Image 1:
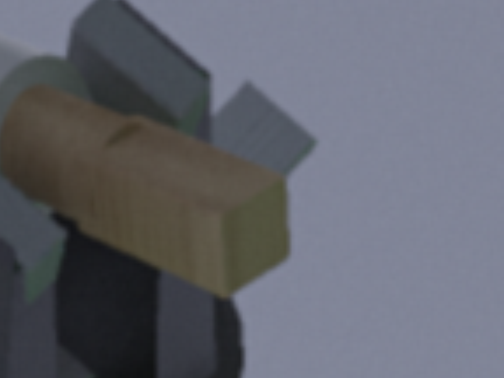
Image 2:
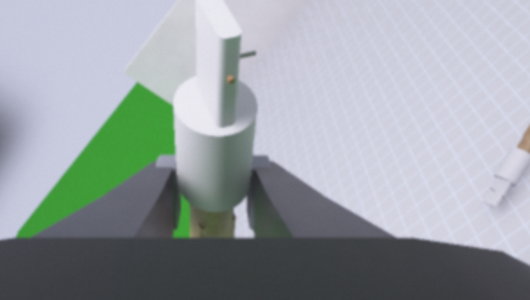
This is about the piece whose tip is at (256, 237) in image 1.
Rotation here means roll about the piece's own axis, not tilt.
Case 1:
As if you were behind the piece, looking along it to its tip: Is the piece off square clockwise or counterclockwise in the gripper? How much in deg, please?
19 degrees counterclockwise
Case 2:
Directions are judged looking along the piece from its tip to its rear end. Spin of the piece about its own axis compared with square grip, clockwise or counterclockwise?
clockwise
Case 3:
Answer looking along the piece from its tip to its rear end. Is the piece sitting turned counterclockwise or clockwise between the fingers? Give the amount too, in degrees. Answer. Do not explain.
19 degrees clockwise
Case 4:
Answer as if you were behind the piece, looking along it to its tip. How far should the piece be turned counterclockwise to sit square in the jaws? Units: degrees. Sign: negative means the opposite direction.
-19
